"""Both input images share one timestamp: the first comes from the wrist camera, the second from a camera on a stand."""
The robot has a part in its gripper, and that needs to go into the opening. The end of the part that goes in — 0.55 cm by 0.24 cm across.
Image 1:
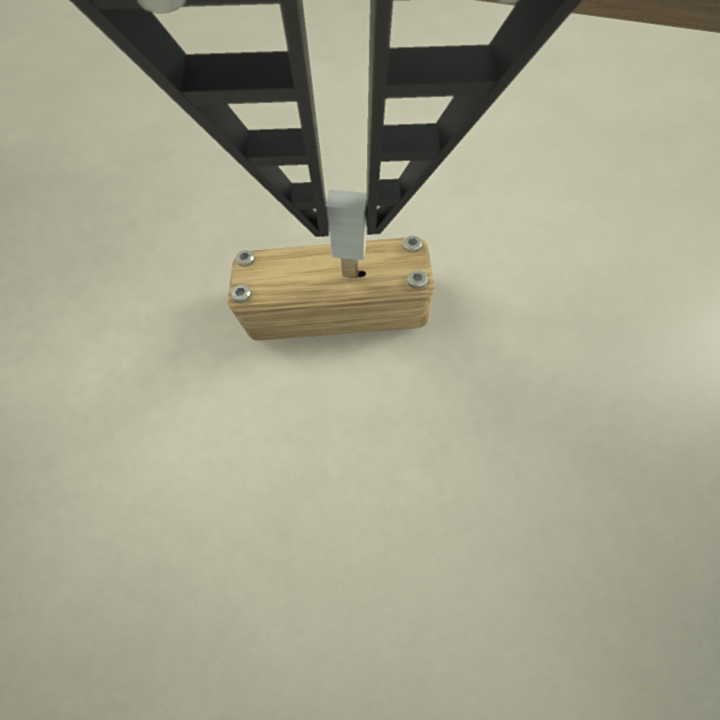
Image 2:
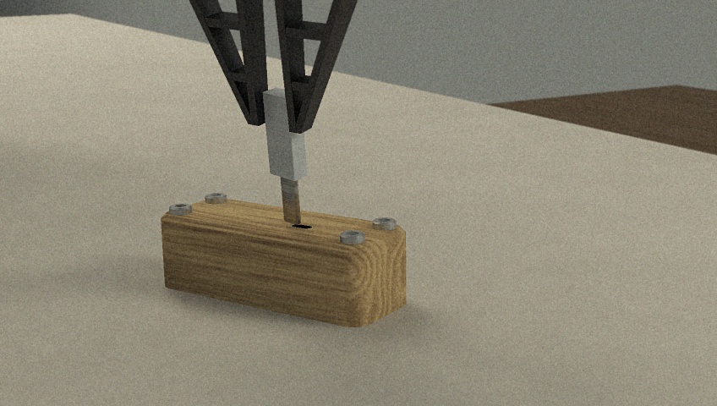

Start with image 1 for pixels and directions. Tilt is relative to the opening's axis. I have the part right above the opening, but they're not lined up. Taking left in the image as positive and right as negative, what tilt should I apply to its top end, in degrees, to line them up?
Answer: 3°
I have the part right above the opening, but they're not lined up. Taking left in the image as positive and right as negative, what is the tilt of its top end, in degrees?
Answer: -3°
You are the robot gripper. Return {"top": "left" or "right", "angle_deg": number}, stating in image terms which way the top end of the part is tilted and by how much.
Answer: {"top": "right", "angle_deg": 3}
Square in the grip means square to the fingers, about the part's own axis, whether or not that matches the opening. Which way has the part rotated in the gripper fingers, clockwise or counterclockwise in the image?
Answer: Clockwise
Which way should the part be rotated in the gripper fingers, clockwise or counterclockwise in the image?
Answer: Counterclockwise
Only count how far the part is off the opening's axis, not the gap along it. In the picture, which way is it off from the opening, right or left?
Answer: left
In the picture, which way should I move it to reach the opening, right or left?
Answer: right
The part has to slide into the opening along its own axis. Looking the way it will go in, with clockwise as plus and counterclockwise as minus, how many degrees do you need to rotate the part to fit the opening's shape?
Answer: -9°
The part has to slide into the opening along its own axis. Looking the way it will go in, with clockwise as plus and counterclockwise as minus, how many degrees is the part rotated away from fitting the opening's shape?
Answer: +9°
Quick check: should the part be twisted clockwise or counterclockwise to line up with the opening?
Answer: counterclockwise
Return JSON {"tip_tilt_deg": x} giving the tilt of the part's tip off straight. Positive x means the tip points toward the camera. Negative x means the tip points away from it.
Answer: {"tip_tilt_deg": -10}
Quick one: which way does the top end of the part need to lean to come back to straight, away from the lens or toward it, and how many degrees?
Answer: Away from the lens, 10°
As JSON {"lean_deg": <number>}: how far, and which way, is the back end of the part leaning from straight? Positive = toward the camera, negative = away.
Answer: {"lean_deg": 10}
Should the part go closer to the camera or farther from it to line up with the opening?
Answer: Farther
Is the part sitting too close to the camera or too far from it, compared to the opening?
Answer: Too close
